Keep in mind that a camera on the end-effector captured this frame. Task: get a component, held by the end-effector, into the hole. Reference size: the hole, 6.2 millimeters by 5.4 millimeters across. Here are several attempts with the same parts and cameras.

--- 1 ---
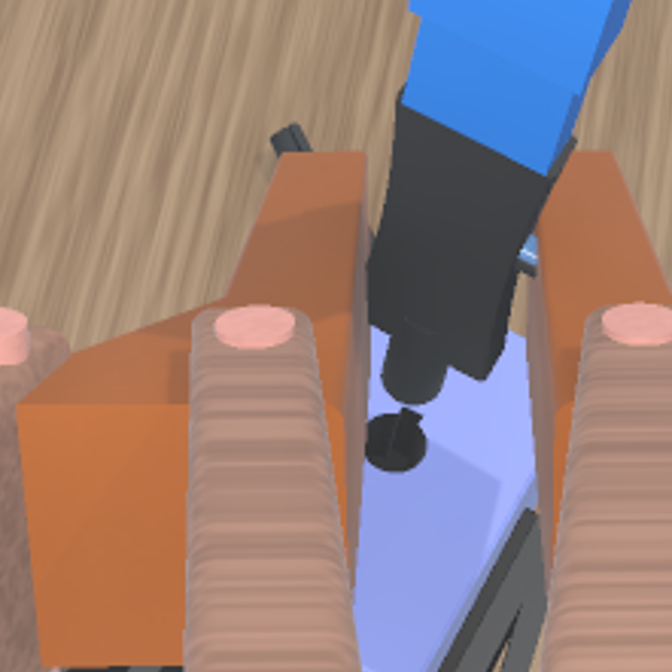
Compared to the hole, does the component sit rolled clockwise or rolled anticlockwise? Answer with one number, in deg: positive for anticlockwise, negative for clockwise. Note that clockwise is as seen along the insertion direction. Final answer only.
0.0
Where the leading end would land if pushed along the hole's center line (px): [393, 443]
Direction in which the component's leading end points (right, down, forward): [-0.18, 0.57, 0.80]
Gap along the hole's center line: 10 mm

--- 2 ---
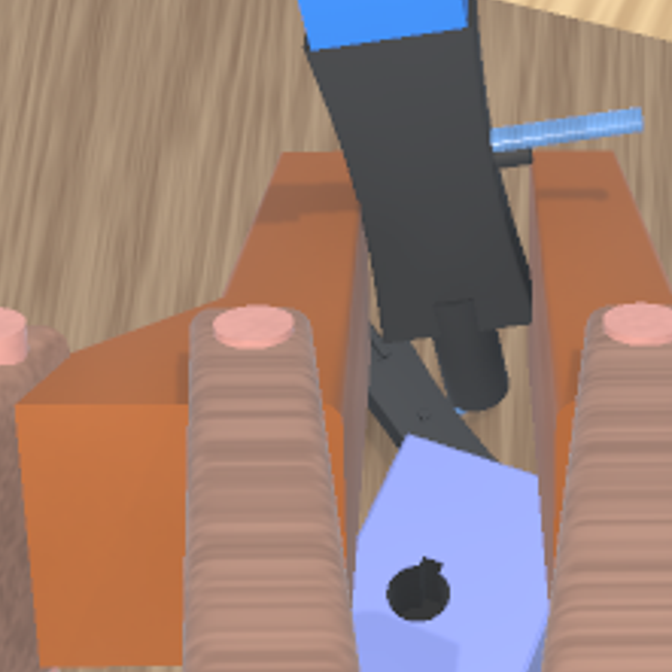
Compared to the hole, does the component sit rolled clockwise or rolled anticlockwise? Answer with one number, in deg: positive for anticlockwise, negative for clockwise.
21.7
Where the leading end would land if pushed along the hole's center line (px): [477, 583]
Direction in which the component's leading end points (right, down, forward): [0.17, 0.79, 0.59]
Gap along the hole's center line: 29 mm

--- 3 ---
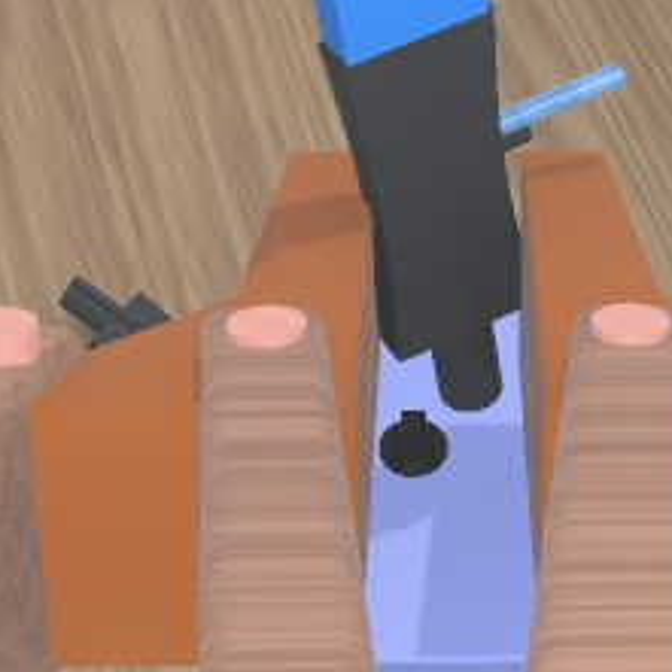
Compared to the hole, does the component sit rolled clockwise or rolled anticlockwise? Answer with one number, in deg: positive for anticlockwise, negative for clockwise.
27.9
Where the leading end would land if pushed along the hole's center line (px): [471, 440]
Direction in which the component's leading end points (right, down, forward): [0.12, 0.78, 0.61]
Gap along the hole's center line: 7 mm
